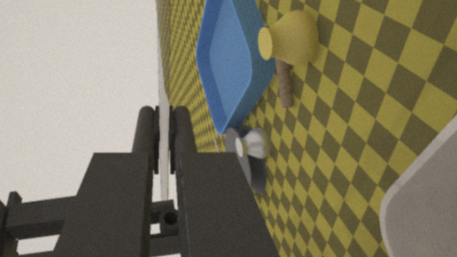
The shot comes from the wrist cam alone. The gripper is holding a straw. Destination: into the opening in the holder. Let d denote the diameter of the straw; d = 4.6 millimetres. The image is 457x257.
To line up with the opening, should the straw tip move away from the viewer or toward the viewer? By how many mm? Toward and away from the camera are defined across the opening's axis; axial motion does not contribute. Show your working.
Tip at (164, 197), opening at (170, 218)
Gap along the axis ≈ 29.4 mm
Pushed straight in, it lands at (164, 220)
Its miss has a component of 1.9 px toward the viewer
Scale that way ≈ 1.4 px/mm
Offset = 1.9 / 1.4 = 1.4 mm
Answer: away, 1.4 mm
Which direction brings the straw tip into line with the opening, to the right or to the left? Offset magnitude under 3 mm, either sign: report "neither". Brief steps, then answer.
Tip at (164, 197), opening at (170, 218)
Gap along the axis ≈ 29.4 mm
Pushed straight in, it lands at (164, 220)
Its miss has a component of 6.0 px to the left
Scale that way ≈ 1.5 px/mm
Offset = 6.0 / 1.5 = 4.0 mm
Answer: right
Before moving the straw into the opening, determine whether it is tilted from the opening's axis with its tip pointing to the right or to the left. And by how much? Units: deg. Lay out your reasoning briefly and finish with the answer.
Tip at (164, 197)
50 mm back along its center line: (164, 146)
If it were straight, that would be at (164, 146)
The difference has a component of 0.0 px to the left
At about 2.05 px/mm, that's 0.0 / 2.05 = 0.0 mm
Its tail end leans asin(0.0 / 50) = 0° that way
Answer: 0°
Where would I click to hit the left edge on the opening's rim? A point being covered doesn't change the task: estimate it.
(163, 218)
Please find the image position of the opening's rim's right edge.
(177, 218)
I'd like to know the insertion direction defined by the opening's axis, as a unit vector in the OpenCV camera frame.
[0.00, 0.66, 0.75]
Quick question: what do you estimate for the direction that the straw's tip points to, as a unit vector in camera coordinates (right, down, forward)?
[0.00, 0.66, 0.75]
